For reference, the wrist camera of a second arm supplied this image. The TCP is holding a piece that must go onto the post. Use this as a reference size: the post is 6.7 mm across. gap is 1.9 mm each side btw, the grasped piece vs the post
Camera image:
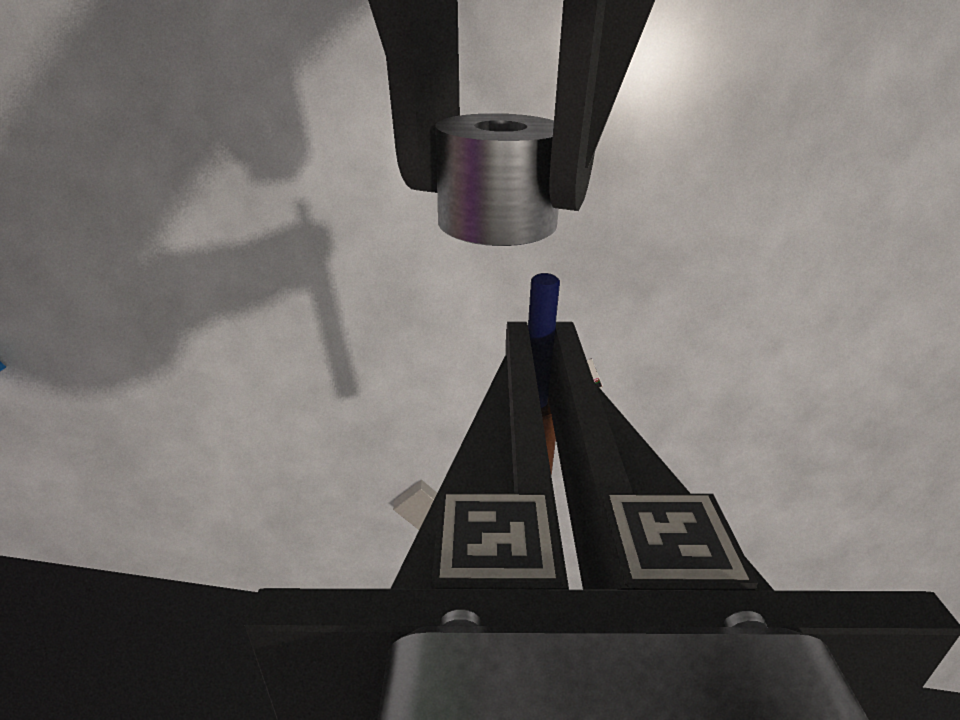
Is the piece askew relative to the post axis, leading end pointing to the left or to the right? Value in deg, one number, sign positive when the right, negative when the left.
-1
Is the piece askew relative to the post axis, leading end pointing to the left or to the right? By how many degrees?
1° left
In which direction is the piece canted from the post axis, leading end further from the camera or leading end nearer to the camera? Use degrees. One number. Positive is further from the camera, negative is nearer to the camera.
-4
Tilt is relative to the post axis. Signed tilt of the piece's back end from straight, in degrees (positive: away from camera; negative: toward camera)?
+4°
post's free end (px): (545, 278)
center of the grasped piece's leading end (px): (497, 223)
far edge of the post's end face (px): (545, 272)
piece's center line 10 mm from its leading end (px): (499, 176)
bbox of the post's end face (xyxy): [533, 272, 558, 285]
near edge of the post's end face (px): (545, 285)
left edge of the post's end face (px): (533, 278)
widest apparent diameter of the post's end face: 25 px
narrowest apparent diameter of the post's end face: 12 px
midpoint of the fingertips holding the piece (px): (499, 194)
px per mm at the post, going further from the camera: 2.2
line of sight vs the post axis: 61°
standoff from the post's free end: 13.1 mm
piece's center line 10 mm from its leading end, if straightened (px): (498, 177)
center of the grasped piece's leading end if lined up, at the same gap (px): (550, 225)
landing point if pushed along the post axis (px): (496, 277)
